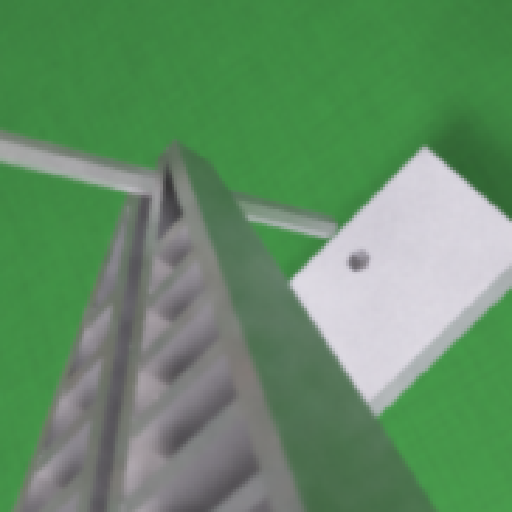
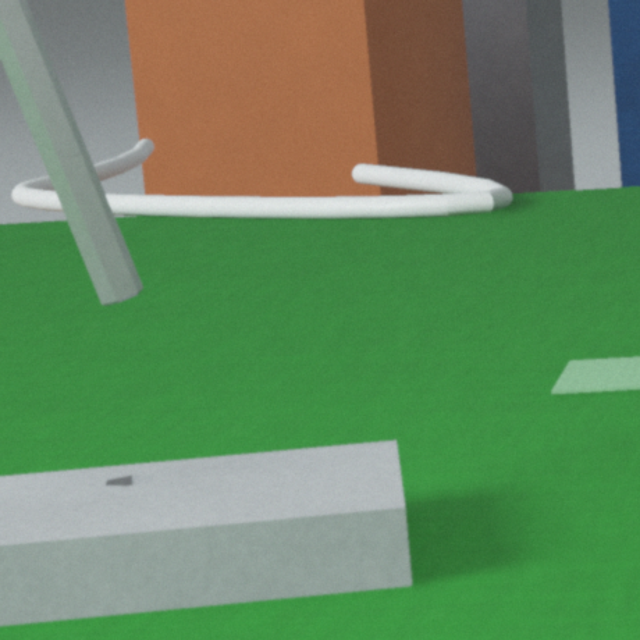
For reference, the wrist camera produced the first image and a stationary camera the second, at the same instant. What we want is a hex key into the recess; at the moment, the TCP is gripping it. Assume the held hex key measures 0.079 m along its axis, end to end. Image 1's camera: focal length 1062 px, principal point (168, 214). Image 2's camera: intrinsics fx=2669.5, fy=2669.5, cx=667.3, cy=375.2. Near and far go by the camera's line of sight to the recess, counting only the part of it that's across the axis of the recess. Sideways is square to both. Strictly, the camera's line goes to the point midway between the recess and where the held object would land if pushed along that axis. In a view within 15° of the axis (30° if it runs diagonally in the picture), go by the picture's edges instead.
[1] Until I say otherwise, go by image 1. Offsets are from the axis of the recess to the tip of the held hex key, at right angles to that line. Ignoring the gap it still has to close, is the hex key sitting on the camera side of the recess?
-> Yes

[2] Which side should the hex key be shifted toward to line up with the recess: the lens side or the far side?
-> the far side

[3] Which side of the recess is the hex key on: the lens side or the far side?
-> the lens side

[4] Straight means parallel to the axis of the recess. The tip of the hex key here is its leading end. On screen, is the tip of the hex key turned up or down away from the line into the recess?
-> up

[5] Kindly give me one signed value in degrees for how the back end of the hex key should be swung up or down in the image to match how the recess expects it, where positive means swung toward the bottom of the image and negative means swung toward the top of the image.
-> -15.9°

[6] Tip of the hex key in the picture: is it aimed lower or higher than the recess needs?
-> higher

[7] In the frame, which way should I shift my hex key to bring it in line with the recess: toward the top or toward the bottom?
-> bottom

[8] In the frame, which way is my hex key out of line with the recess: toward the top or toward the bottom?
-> top

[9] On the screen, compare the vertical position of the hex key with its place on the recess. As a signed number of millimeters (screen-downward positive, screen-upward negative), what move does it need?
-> +1.2 mm
